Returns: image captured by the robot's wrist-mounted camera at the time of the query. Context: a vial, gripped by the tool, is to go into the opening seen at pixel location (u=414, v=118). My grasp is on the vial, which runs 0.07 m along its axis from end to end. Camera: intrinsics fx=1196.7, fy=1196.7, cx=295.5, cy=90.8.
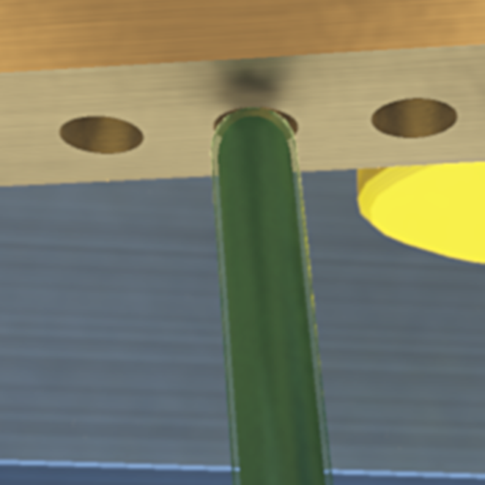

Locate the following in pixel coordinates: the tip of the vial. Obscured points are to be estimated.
(250, 113)

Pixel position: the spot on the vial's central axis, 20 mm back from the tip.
(267, 306)

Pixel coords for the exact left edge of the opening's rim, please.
(370, 119)

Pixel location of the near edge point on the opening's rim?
(416, 97)

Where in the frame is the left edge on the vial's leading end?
(231, 115)

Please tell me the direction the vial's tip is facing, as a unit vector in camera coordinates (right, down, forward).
[-0.09, -0.86, 0.50]

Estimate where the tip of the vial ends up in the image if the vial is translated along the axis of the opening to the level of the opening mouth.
(250, 97)

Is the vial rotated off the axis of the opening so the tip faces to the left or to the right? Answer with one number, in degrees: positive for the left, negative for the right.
5

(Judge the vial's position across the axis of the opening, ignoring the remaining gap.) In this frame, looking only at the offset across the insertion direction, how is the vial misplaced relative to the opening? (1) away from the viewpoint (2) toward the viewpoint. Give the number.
2

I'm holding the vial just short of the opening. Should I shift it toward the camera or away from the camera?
I should shift it away from the camera.

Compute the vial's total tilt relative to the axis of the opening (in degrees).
6
